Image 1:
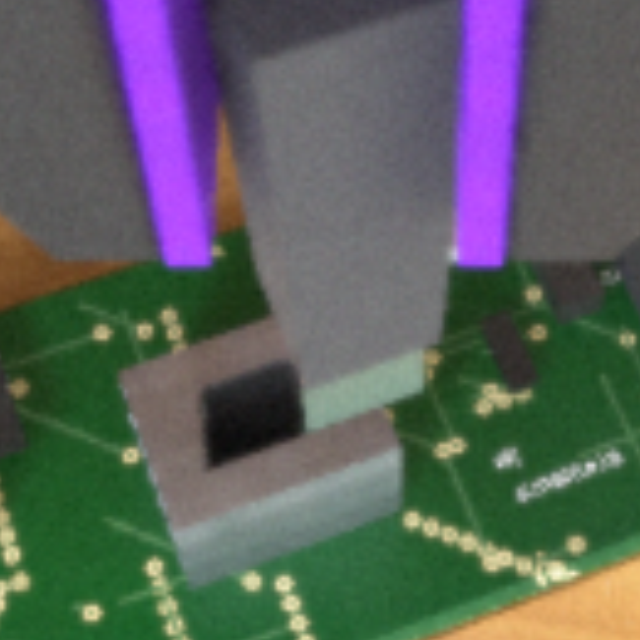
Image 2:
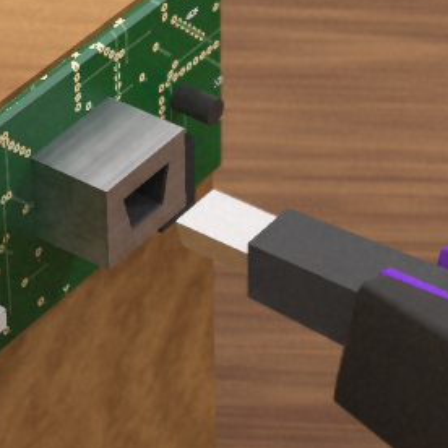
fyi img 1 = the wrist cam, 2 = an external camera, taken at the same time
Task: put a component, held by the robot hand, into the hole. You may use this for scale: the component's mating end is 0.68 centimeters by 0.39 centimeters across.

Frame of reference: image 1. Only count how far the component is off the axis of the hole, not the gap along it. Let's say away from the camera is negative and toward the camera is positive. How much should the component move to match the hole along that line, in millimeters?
-3.4 mm
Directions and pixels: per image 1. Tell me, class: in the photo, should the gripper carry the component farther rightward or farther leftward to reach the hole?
It should carry it farther leftward.
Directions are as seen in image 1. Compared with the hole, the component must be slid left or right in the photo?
Left
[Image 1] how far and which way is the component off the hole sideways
5.6 mm right
